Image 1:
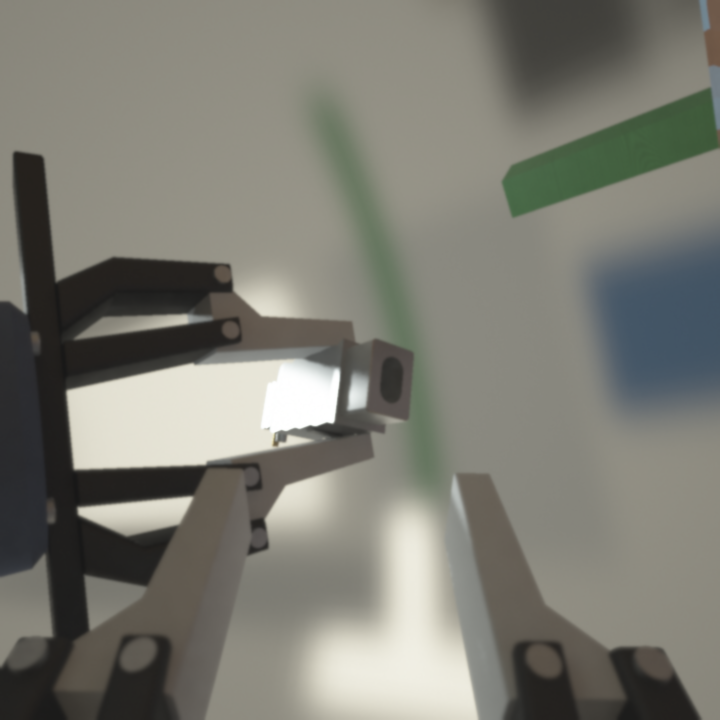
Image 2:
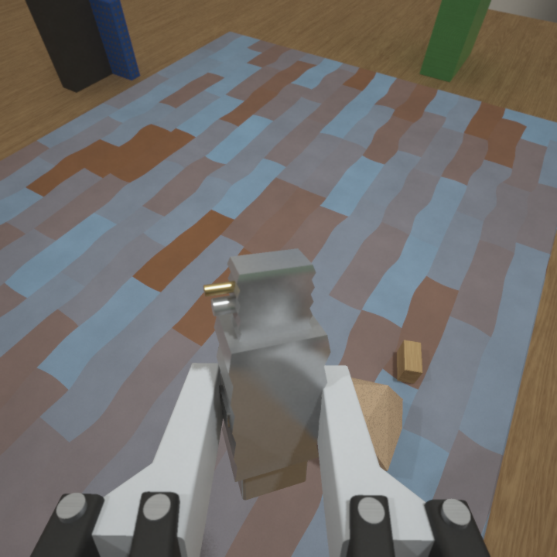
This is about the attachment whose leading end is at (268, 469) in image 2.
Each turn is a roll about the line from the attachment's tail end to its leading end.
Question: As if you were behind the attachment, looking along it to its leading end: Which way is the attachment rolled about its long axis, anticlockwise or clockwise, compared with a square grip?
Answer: Anticlockwise
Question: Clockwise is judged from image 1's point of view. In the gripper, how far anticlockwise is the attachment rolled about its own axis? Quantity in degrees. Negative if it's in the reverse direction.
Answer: -19
